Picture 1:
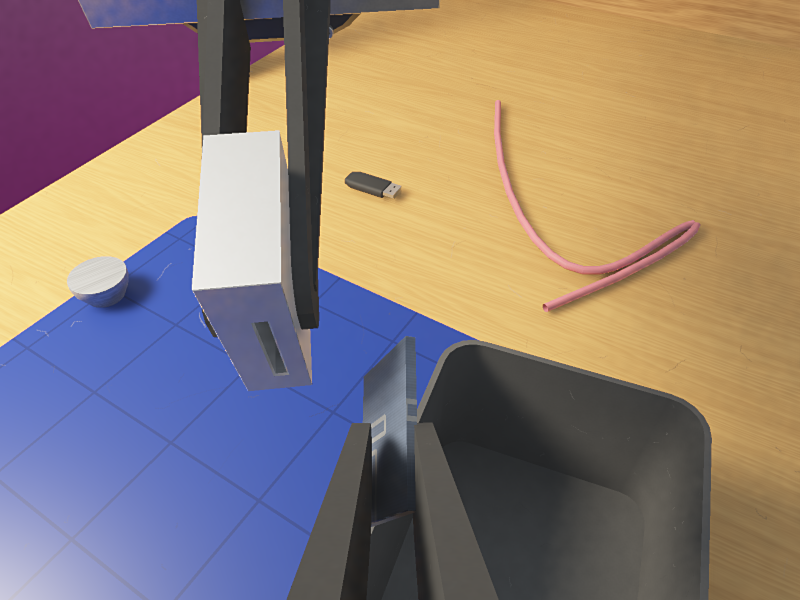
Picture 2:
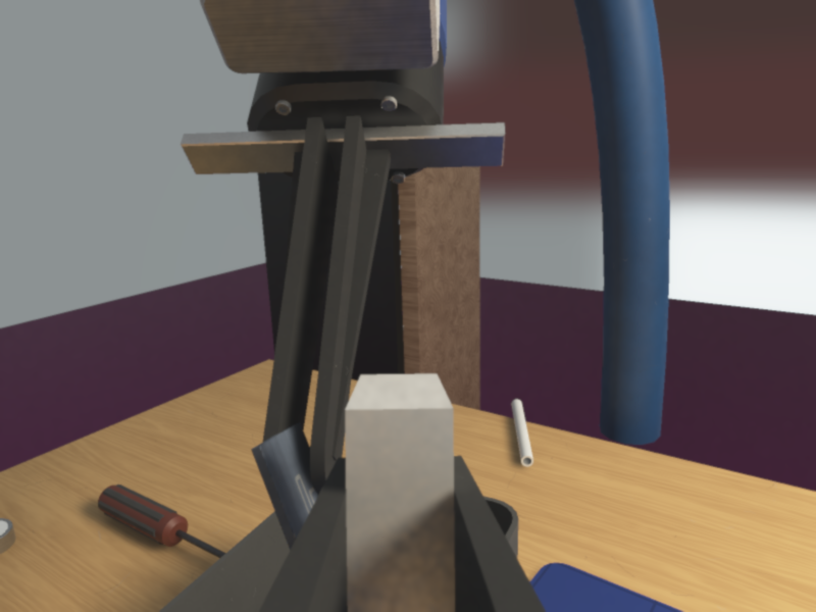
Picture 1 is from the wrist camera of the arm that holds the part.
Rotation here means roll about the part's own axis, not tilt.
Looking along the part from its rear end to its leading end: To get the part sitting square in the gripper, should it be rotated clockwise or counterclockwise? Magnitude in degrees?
counterclockwise, 22°
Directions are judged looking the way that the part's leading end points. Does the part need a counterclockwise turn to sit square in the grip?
yes
